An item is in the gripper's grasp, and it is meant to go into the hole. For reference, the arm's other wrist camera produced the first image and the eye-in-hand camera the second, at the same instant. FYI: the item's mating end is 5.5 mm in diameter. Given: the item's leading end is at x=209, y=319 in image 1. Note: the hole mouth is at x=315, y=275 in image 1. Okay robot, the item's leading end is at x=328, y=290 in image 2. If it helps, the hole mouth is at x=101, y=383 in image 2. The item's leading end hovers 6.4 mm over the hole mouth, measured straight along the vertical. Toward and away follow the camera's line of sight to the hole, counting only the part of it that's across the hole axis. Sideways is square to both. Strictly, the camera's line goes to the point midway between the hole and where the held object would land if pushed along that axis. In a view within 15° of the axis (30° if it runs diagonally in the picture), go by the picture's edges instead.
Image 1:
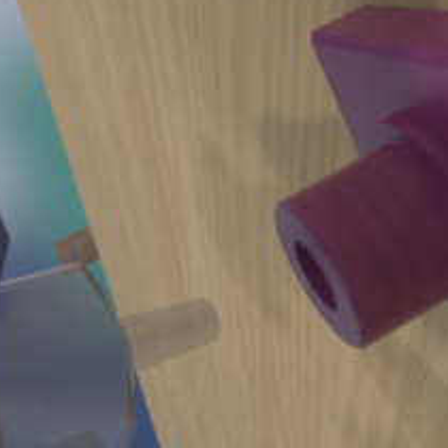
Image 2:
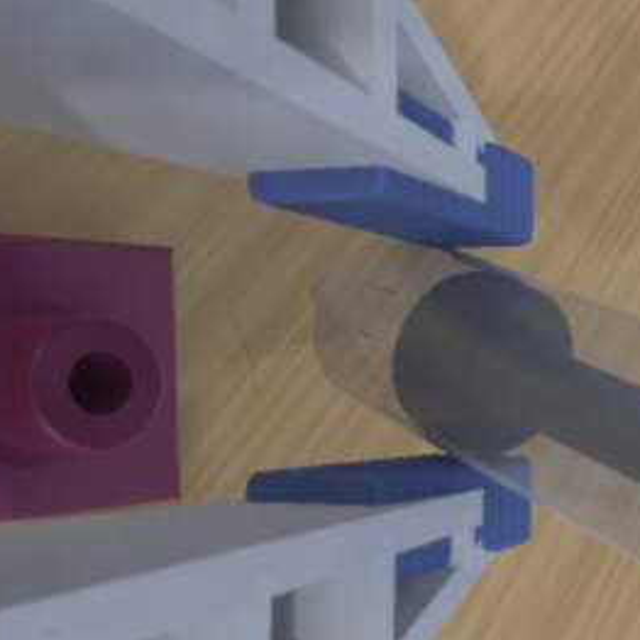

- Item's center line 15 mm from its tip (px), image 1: x=82, y=358
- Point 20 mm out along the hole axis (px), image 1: x=108, y=391
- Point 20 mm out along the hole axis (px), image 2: x=235, y=382
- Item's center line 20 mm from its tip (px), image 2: x=430, y=337
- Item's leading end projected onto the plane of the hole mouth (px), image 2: x=289, y=292
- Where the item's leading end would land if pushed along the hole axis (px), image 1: x=260, y=291
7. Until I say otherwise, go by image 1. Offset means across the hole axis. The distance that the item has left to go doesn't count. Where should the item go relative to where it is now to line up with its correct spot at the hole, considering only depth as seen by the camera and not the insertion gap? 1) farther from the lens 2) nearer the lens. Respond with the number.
2
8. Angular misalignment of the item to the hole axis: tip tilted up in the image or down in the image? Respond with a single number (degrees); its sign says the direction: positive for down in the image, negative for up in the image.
9.9
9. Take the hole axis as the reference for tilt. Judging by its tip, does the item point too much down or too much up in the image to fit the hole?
down
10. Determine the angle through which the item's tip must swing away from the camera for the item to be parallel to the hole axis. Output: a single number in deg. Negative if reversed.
-17.5
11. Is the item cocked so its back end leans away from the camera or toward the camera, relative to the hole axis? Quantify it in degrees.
17.5° toward
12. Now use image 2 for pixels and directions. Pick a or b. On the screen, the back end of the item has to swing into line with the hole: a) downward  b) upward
b
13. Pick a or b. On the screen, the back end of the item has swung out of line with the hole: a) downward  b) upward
a
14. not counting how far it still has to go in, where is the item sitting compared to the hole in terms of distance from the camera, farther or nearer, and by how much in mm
farther, 22.9 mm
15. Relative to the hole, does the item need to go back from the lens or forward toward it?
Forward toward the lens, 22.9 mm.
